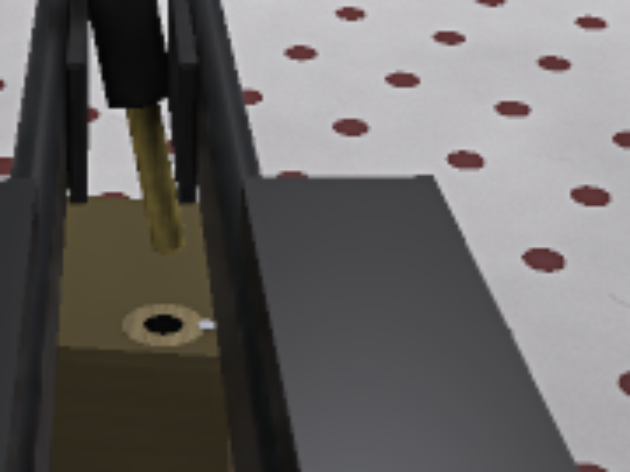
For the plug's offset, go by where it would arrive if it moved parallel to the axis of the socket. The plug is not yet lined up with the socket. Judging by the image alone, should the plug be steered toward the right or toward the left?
Toward the left
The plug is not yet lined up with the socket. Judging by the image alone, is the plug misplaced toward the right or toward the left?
Toward the right
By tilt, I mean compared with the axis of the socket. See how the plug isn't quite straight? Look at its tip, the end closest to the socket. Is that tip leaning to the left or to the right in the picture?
Right
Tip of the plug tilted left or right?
Right
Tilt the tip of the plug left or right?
Left
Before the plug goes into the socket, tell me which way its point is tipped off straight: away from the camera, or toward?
Toward
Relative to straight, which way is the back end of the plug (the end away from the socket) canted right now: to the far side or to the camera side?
Far side
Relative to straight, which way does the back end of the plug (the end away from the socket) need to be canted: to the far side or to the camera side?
Camera side
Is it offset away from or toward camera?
Toward
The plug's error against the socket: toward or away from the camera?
Toward
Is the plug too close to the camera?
Yes.
